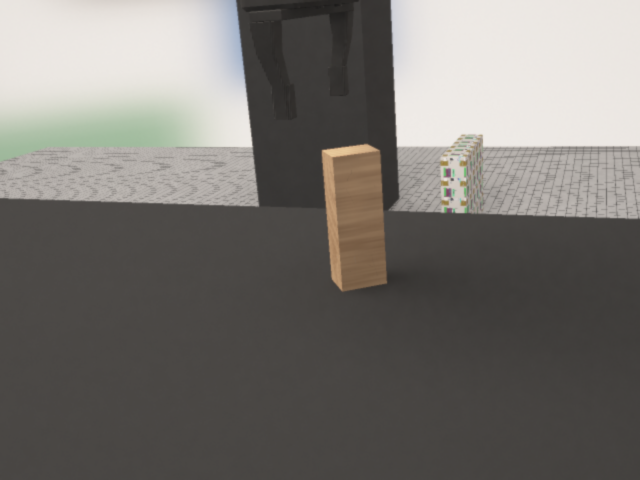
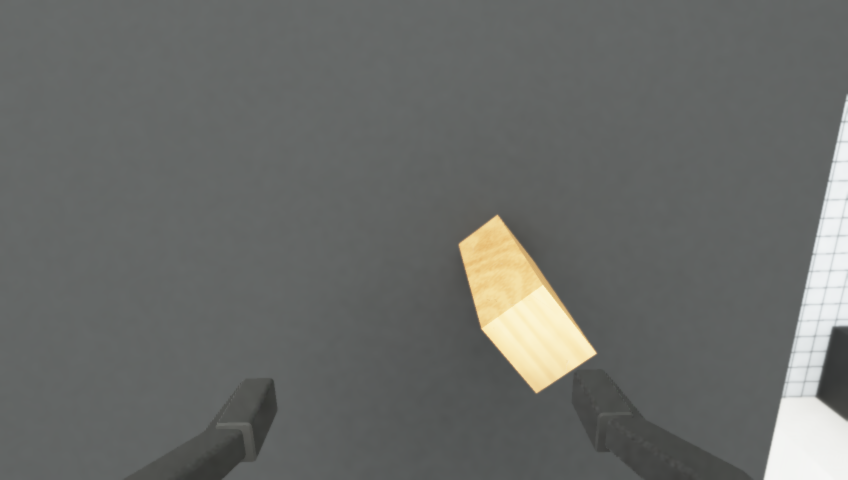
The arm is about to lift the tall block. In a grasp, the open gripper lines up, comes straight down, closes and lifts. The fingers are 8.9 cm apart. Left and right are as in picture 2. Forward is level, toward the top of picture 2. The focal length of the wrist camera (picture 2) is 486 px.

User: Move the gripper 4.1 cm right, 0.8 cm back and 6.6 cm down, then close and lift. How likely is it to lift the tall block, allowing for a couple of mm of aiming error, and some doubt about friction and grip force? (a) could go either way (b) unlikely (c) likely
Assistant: c

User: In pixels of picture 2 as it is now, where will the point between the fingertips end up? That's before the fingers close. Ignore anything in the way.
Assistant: (515, 317)

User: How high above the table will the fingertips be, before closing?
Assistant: 8.2 cm

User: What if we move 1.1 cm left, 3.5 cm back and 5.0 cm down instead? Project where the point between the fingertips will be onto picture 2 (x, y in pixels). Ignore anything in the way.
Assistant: (397, 391)

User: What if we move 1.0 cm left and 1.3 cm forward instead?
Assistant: (391, 353)

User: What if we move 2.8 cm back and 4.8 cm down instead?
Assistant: (422, 380)
